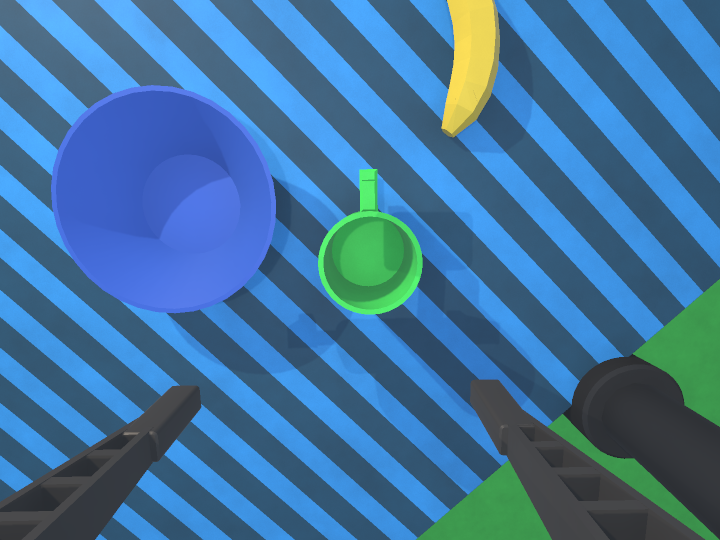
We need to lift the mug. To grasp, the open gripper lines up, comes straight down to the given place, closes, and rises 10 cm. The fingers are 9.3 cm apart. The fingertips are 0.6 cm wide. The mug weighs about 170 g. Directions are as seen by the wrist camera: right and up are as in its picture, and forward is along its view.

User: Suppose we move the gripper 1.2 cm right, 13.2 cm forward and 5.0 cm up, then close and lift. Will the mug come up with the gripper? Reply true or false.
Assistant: true

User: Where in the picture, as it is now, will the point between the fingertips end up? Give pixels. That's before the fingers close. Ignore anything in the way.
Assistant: (364, 260)

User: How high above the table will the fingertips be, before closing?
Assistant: 6.9 cm

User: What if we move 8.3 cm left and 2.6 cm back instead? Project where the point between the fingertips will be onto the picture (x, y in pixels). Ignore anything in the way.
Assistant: (30, 425)
